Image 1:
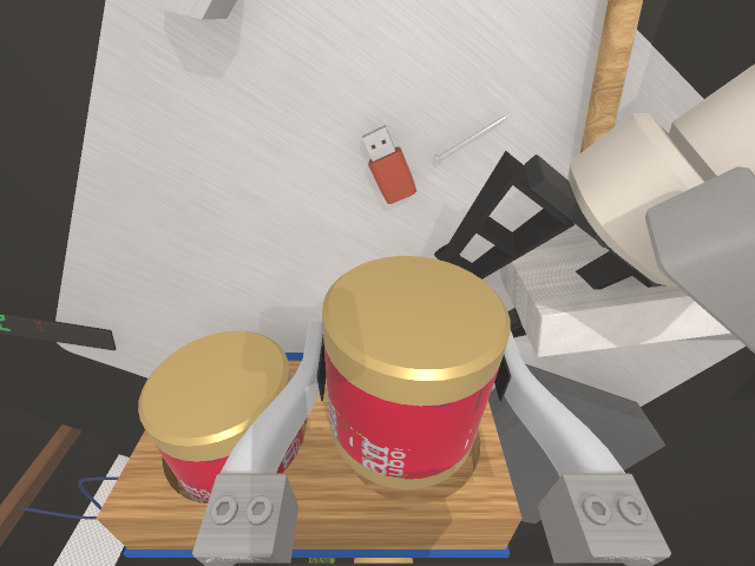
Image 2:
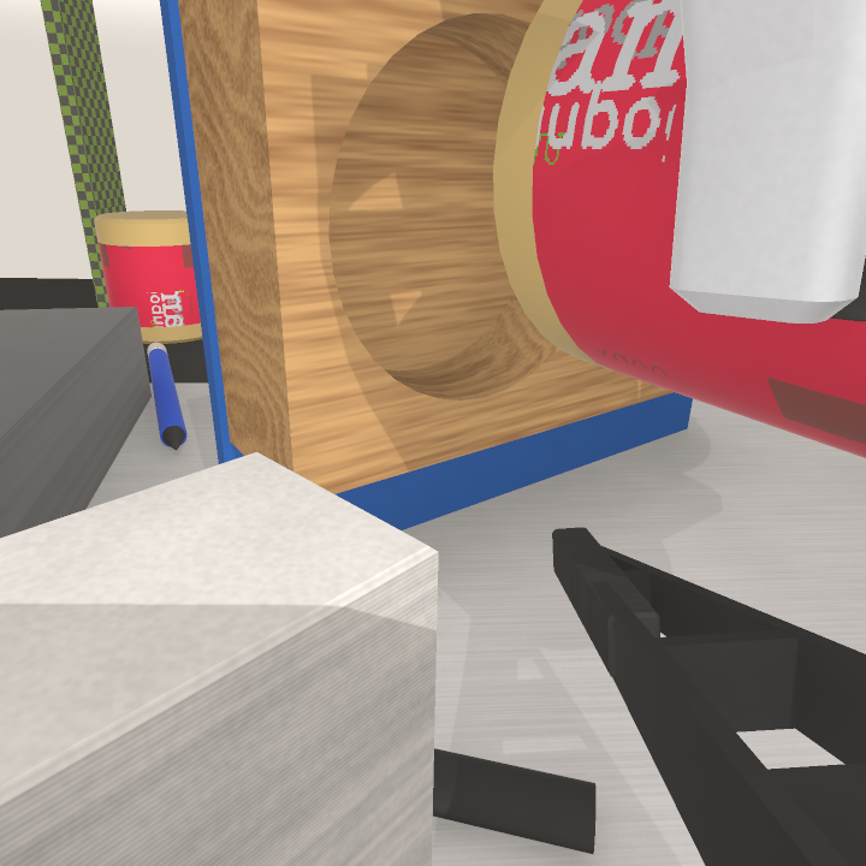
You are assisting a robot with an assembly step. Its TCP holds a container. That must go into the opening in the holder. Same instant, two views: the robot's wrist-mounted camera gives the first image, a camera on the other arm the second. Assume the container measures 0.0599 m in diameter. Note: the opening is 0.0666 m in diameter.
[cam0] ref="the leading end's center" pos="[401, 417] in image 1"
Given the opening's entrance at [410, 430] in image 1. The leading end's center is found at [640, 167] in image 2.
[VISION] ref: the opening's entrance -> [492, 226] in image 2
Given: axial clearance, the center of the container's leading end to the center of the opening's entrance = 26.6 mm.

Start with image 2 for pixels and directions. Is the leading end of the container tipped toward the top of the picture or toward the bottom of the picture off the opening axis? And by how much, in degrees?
0°
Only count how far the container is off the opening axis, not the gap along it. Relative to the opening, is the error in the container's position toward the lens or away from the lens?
Away from the lens
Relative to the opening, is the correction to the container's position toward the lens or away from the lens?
Toward the lens
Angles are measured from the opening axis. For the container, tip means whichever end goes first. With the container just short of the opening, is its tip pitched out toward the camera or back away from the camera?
Back away from the camera
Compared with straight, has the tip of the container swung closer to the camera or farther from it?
farther
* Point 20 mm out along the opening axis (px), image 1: [412, 405]
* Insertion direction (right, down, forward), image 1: [0.00, 0.81, 0.59]
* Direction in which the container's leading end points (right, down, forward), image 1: [-0.03, 0.81, 0.59]
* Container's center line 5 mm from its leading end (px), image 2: [667, 168]
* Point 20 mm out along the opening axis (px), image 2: [572, 238]
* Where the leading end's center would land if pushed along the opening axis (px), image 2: [520, 164]
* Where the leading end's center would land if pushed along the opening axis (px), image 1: [399, 451]
